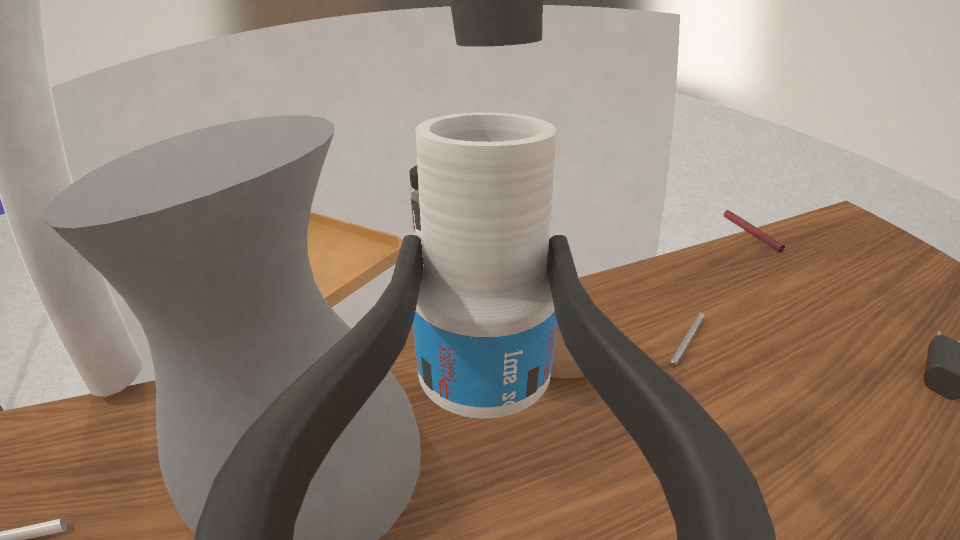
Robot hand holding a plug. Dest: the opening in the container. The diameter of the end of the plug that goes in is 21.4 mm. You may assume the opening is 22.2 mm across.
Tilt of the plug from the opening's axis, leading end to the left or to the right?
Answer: Right
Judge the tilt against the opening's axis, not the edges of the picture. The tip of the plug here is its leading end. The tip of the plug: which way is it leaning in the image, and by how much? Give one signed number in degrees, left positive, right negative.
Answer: -4°
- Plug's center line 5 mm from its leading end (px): (497, 19)
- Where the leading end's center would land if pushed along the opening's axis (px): (498, 107)
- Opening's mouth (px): (485, 126)
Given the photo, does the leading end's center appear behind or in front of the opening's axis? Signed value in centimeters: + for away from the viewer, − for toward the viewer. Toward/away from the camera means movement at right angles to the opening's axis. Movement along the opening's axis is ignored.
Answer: 1.97
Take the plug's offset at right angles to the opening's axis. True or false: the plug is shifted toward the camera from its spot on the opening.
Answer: False
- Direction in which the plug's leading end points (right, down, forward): [0.07, 0.84, 0.54]
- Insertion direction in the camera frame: [0.00, 0.87, 0.50]
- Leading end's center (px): (499, 40)
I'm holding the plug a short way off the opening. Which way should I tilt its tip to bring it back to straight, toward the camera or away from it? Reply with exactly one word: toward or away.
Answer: toward
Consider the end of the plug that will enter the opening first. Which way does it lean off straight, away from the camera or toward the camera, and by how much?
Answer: Away from the camera, 3°
